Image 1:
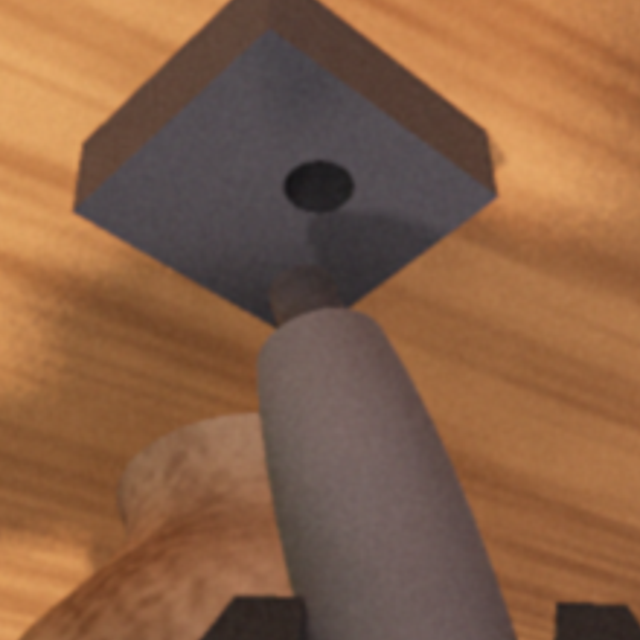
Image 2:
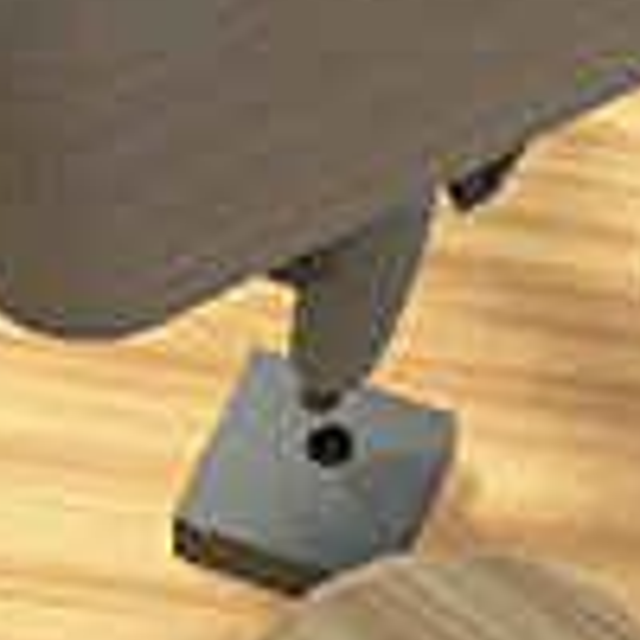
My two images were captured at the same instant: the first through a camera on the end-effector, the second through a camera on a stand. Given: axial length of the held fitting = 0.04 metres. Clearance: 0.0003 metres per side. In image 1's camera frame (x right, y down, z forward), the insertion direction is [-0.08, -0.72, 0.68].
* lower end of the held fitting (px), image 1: (300, 287)
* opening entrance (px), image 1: (318, 187)
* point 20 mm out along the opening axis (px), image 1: (327, 405)
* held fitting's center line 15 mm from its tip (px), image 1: (355, 463)
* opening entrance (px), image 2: (330, 445)
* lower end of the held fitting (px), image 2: (318, 397)
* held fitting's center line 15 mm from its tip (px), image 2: (348, 302)
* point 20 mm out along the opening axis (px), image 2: (333, 334)
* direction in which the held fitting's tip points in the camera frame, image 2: [-0.15, 0.45, 0.88]
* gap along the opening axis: 10 mm
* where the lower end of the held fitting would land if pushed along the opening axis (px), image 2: (317, 450)
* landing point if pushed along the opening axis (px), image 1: (298, 189)
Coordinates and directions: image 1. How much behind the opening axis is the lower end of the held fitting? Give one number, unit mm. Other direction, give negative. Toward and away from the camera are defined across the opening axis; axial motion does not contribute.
0
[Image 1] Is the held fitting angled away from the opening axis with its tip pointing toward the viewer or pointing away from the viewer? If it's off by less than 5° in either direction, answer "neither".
neither
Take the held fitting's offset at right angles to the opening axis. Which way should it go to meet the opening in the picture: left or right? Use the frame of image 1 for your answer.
Right
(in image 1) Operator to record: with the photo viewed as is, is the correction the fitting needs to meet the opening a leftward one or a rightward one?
Rightward
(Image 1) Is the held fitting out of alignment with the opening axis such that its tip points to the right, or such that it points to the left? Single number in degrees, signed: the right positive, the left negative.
-11
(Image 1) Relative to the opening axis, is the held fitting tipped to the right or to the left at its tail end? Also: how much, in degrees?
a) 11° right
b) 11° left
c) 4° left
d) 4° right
a
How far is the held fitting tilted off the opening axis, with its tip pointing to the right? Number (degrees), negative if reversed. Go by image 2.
-10
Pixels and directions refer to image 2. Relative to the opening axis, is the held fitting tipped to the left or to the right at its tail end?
right
